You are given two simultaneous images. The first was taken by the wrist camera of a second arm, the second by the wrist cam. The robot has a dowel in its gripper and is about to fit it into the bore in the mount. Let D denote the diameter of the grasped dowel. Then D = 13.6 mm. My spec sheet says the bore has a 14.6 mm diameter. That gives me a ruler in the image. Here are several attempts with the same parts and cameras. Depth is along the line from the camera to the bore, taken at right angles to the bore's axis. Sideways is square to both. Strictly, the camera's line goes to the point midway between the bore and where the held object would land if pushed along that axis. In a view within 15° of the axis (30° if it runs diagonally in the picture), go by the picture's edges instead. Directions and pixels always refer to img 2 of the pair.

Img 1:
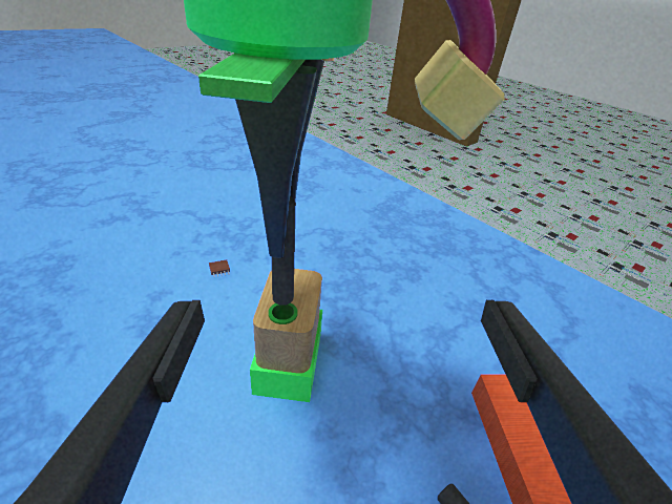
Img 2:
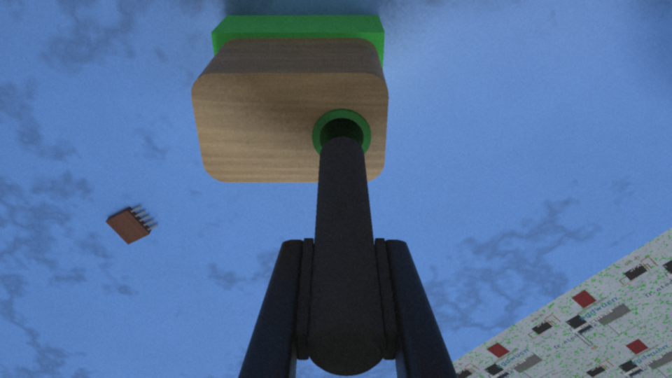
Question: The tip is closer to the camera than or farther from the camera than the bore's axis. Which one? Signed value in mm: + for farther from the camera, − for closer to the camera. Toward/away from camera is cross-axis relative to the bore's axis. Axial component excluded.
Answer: 0.0
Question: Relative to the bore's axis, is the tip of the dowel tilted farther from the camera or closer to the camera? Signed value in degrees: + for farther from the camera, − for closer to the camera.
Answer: 0
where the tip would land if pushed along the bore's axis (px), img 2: [341, 138]
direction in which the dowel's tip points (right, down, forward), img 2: [0.00, -0.52, 0.85]

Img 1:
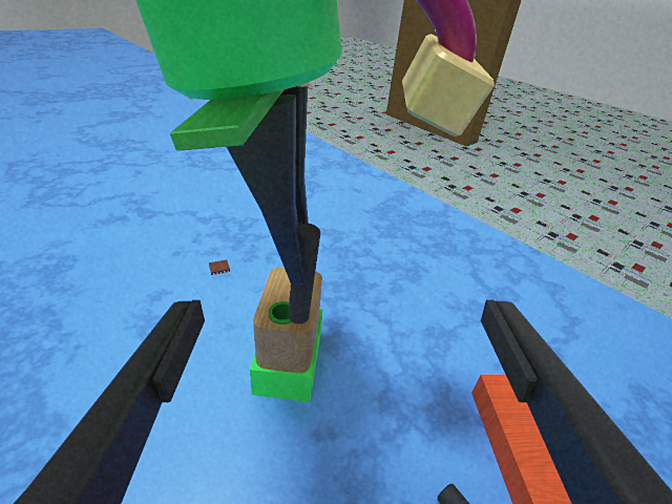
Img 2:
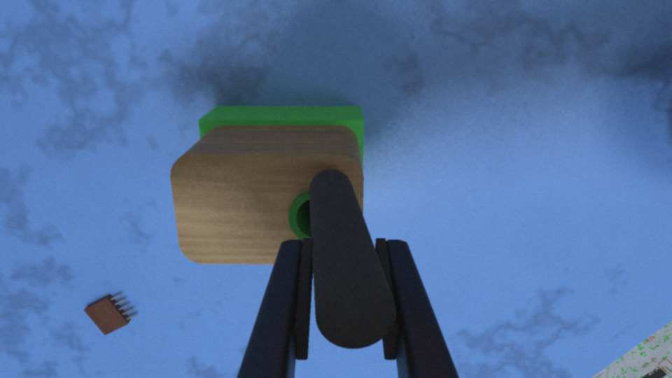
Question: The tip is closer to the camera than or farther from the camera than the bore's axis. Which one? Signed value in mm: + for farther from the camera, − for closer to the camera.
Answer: -11.3
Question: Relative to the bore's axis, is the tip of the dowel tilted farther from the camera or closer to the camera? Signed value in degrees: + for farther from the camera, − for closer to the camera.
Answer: 4
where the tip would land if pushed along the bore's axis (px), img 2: [330, 187]
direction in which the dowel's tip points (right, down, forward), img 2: [-0.07, -0.28, 0.96]

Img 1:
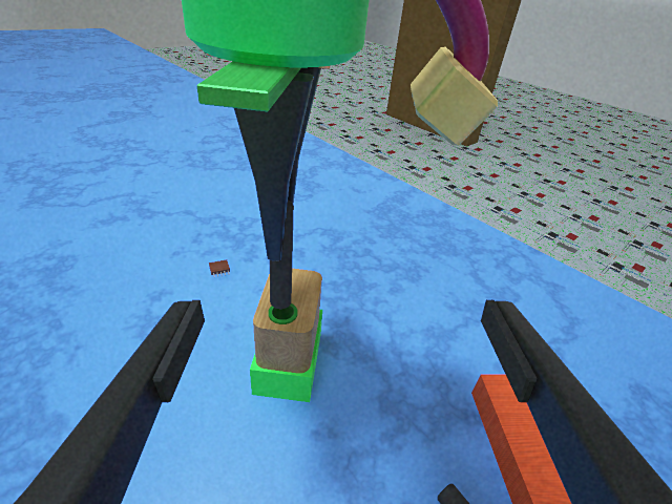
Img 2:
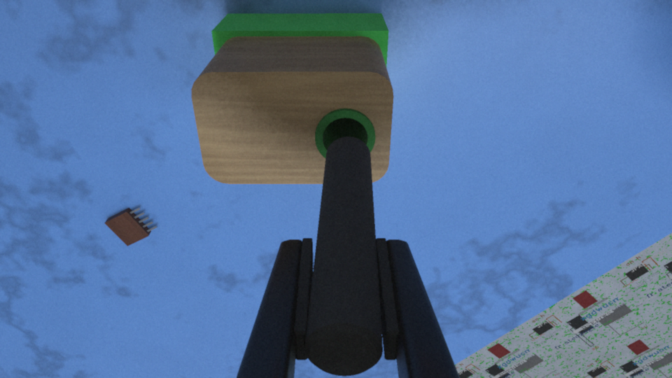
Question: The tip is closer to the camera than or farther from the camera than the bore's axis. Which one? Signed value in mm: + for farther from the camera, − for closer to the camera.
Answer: 1.4
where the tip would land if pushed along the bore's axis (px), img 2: [347, 142]
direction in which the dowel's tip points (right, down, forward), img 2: [0.03, -0.52, 0.85]

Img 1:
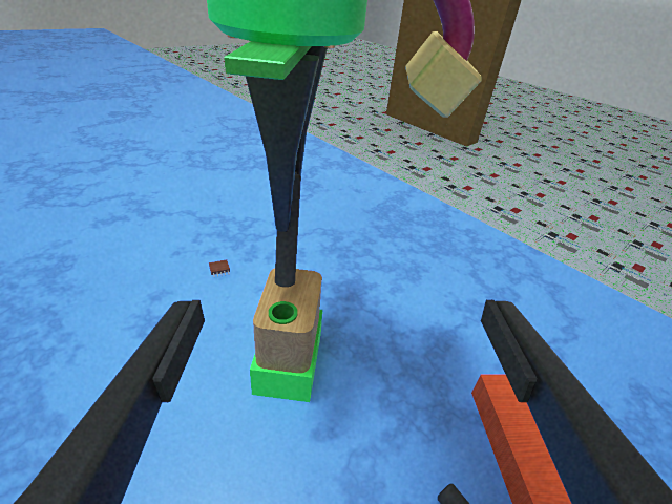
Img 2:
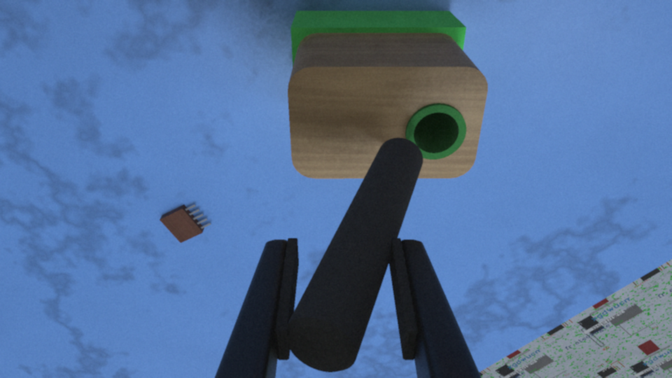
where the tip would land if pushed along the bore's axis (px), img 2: [396, 137]
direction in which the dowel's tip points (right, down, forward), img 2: [0.31, -0.51, 0.80]

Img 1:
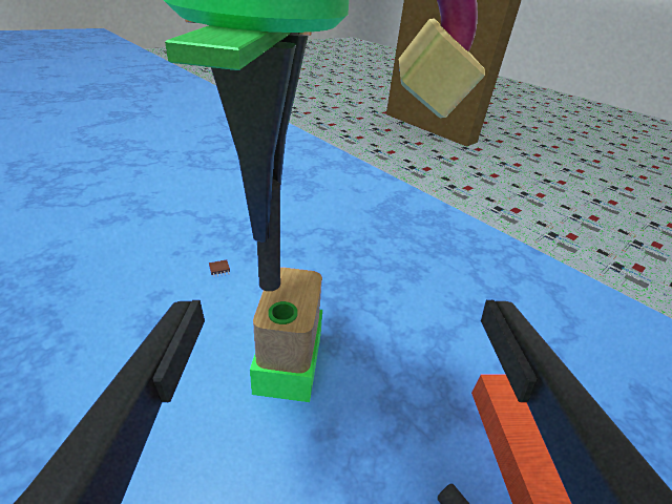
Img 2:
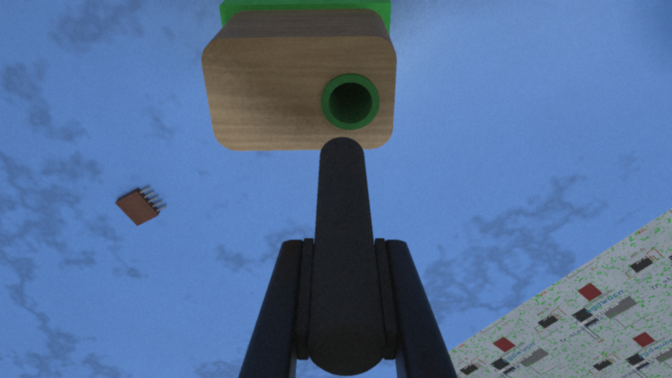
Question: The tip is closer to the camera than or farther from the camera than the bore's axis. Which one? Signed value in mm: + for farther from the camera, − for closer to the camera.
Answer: 9.0
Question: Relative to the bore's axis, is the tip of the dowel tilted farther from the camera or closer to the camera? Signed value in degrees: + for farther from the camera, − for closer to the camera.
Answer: 0
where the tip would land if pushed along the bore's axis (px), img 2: [341, 128]
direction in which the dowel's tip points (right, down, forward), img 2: [0.00, -0.52, 0.85]
